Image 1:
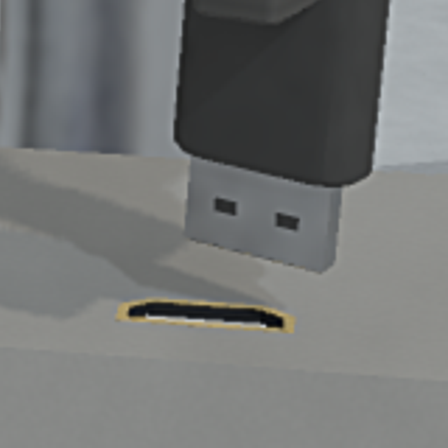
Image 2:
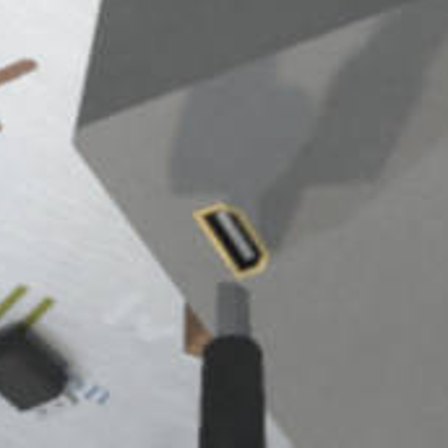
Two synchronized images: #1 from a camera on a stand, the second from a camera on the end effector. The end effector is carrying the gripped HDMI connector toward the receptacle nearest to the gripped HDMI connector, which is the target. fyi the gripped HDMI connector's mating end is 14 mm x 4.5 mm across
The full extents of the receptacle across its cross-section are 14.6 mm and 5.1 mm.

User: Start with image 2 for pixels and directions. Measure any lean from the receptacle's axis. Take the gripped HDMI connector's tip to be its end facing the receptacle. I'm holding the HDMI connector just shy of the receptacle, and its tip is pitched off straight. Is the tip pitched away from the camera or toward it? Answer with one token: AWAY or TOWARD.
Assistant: TOWARD
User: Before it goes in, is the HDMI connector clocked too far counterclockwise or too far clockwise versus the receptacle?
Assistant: clockwise
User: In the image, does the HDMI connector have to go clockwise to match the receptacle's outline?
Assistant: No.
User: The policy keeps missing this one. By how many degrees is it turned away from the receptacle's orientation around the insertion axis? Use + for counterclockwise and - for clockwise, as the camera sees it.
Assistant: -22°
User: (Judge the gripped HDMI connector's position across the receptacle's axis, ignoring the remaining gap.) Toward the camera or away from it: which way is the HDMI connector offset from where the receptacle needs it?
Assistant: Away
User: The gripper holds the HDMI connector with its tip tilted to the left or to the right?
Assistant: The tip is tilted to the right.
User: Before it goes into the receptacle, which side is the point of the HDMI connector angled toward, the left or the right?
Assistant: It's angled toward the right.
